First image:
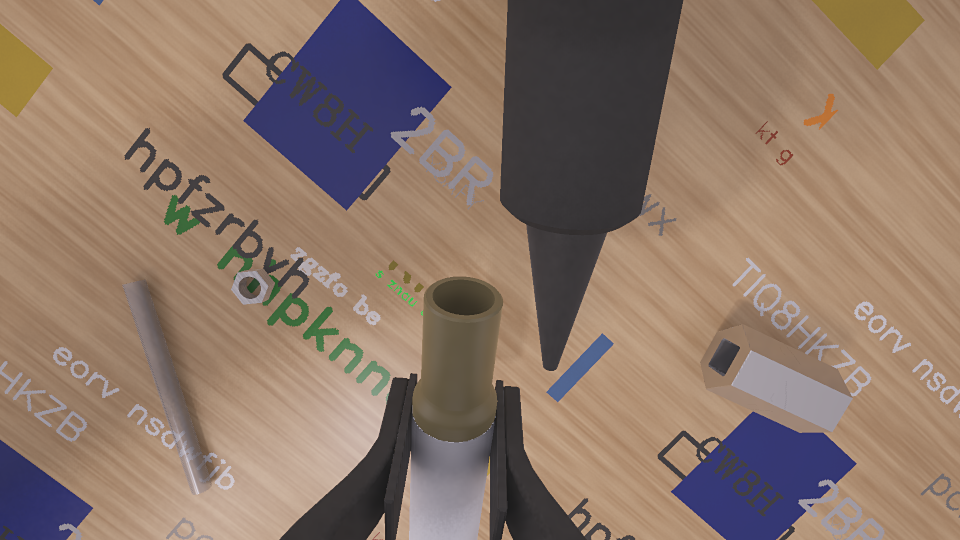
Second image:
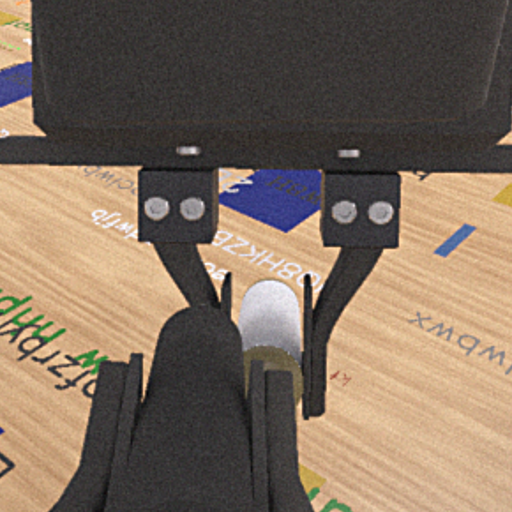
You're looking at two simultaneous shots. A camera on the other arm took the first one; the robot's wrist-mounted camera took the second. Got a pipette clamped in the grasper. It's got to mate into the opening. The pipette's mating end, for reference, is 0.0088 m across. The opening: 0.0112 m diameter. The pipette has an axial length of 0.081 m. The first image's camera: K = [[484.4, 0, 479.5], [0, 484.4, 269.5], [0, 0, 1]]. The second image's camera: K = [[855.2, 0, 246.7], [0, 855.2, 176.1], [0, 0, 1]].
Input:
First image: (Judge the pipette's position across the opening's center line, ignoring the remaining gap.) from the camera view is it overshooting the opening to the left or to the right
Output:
to the right
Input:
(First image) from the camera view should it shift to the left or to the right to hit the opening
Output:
to the left
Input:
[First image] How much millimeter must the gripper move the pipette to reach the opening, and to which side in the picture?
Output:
14 mm to the left
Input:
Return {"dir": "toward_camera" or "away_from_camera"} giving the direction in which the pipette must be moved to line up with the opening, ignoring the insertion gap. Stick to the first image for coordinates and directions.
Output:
{"dir": "away_from_camera"}
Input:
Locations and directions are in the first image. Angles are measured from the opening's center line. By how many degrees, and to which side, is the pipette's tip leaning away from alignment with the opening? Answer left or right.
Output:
4.2 degrees, right
